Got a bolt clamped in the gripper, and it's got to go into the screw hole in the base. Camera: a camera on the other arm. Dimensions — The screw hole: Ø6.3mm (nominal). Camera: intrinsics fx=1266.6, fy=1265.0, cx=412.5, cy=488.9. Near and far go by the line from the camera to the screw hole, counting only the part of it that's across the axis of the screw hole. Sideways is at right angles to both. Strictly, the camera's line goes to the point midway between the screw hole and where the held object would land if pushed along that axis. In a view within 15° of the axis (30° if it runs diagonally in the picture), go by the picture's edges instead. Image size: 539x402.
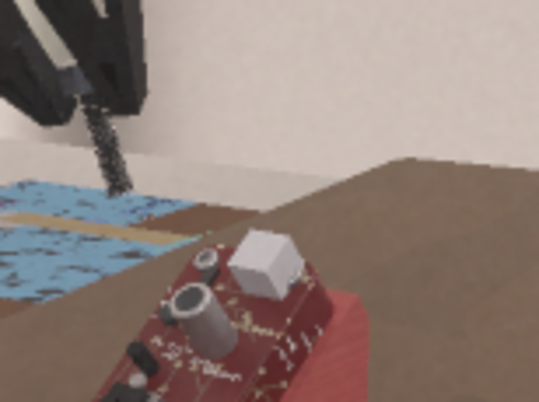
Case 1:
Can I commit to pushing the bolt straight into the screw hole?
Not yet. Swing the bolt's rear end 17° left and 26° to the near side, pivoting on its tip. Then push it straight in.
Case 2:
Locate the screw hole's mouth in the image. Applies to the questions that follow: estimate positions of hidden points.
(189, 299)
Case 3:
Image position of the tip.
(121, 192)
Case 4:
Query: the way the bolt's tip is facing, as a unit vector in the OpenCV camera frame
[0.21, 0.89, 0.41]
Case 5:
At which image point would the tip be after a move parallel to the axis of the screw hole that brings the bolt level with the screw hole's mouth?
(191, 298)
